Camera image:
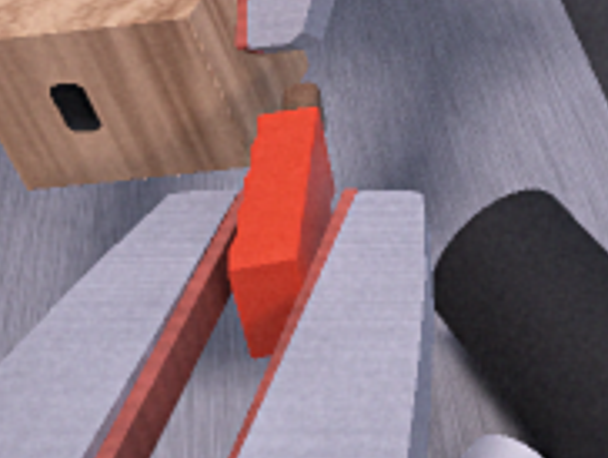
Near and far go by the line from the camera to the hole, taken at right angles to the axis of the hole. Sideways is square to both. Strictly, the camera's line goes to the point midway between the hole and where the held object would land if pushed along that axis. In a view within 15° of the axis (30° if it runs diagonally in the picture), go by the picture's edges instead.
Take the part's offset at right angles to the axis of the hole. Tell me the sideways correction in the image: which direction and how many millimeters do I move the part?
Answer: Left, 22.3 mm

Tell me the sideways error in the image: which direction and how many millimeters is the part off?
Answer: Right, 22.3 mm

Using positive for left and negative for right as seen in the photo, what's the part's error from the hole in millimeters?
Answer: -22.3 mm

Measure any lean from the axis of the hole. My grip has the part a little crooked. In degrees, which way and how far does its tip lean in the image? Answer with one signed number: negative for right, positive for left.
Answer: 10°

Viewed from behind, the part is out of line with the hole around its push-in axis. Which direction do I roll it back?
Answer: Counterclockwise

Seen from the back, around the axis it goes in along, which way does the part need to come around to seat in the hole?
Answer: Counterclockwise

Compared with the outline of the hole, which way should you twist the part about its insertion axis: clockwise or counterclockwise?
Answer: Twist it counterclockwise.

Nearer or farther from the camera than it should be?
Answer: nearer

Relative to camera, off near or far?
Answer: Near

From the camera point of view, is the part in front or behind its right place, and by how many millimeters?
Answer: In front, 17.5 mm

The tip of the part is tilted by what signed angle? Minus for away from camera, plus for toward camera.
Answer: -10°

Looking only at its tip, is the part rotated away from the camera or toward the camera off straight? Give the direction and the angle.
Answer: Away from the camera, 10°
